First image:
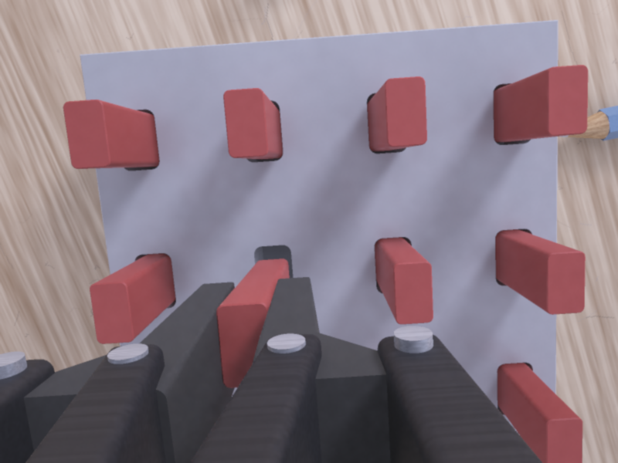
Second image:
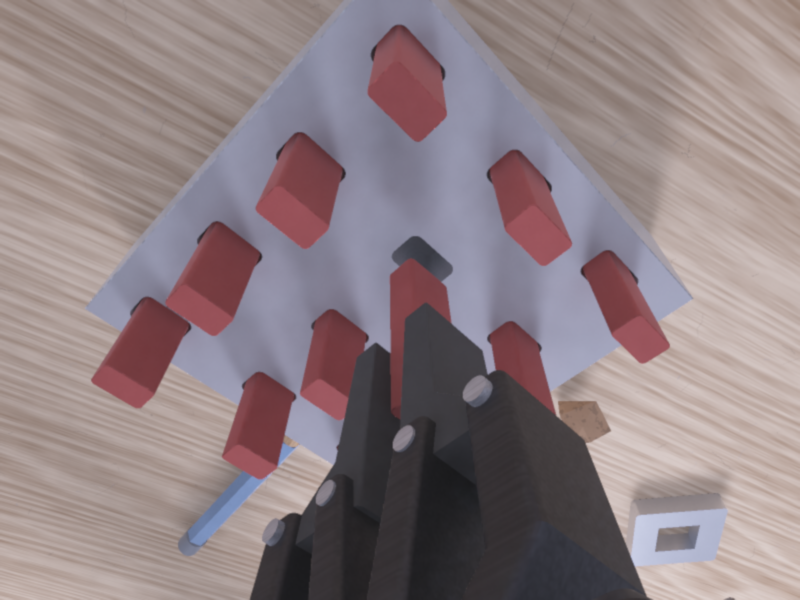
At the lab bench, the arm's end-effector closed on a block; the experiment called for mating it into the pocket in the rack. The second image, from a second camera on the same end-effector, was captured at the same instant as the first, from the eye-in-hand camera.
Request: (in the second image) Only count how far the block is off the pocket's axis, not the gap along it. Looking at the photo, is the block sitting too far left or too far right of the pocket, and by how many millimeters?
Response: Too far left, 1.3 mm
